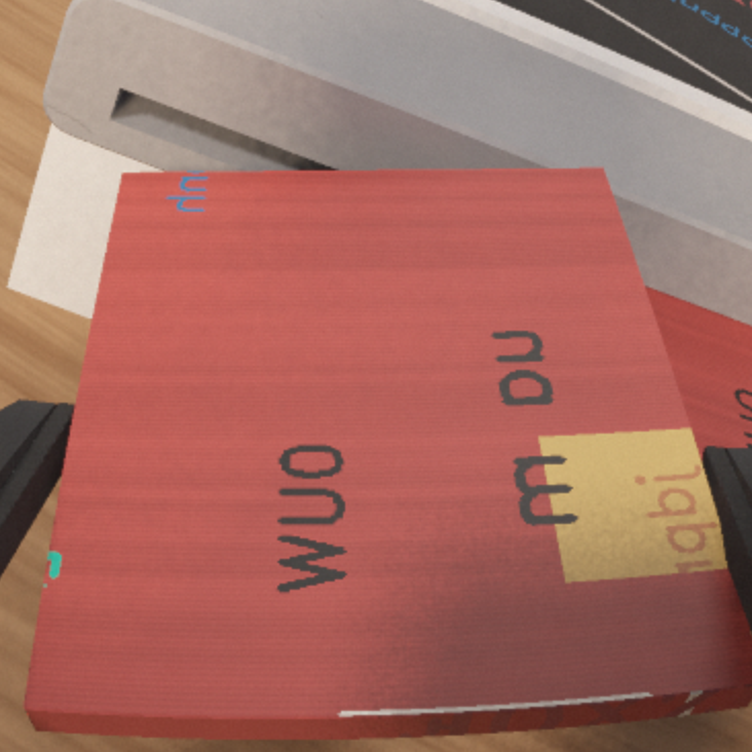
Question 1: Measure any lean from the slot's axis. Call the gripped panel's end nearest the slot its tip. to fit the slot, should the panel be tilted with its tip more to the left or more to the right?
right
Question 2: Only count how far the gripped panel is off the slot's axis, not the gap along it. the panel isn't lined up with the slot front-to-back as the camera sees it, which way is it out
forward, toward the camera
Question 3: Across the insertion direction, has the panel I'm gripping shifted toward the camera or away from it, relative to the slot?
It has shifted toward the camera.
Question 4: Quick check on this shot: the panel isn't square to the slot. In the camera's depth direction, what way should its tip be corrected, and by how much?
Away from the camera, 2°
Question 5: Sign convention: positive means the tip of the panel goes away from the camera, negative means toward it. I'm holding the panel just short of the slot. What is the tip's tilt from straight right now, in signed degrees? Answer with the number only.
-2
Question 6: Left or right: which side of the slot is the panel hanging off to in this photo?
right
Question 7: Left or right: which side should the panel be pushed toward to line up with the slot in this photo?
left
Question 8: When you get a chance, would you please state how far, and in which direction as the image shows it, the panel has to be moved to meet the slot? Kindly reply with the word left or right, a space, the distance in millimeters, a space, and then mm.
left 4 mm
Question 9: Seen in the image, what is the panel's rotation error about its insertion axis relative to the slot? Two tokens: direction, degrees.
anticlockwise 21
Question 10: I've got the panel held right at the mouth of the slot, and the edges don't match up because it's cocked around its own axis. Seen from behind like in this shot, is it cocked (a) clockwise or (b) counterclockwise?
b
